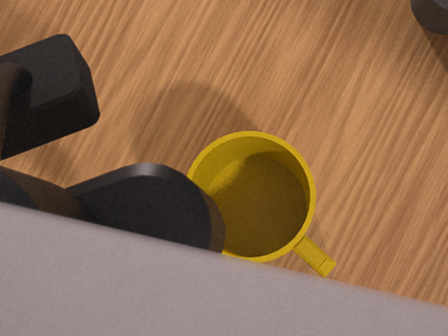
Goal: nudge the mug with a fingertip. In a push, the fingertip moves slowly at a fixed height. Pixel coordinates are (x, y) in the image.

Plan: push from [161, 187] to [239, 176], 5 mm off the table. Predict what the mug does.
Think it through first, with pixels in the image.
In the image, it goes mostly right.
The center of mass is at [260, 209].
The push's line passes above the center of mass.
Pushing right, above the center of mass, turns it clockwise.
Answer: It slides, and turns clockwise by about 30° (seen from above).
